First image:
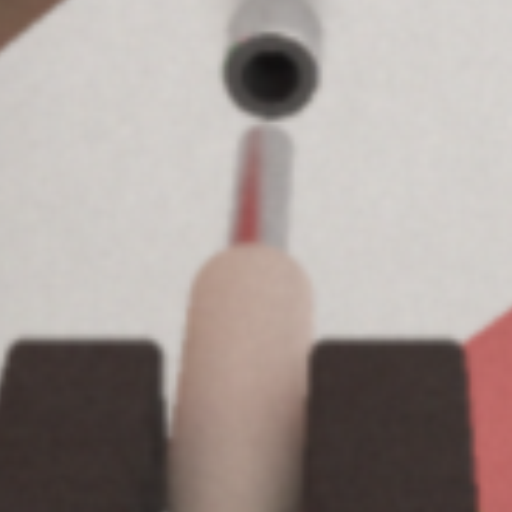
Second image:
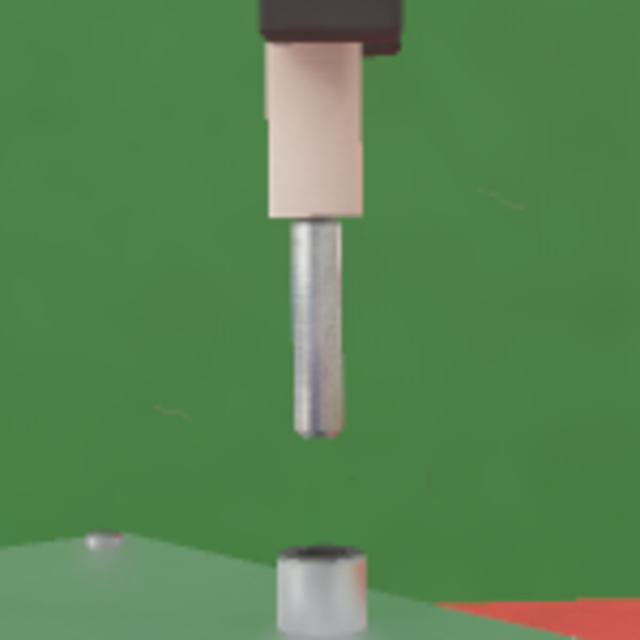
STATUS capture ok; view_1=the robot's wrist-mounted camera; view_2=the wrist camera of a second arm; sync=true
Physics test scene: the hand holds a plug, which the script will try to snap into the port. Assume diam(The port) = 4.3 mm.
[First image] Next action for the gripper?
It's lined up and straight, so push it straight in.
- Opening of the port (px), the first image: (271, 76)
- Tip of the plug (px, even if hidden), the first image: (265, 145)
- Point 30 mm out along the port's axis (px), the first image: (249, 321)
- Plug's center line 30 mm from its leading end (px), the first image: (240, 429)
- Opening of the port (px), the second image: (321, 552)
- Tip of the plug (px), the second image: (319, 436)
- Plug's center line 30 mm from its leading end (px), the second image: (313, 66)
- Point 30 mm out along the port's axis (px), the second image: (315, 187)
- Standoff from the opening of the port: 10 mm
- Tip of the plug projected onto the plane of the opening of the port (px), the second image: (320, 553)
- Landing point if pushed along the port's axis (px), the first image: (272, 77)
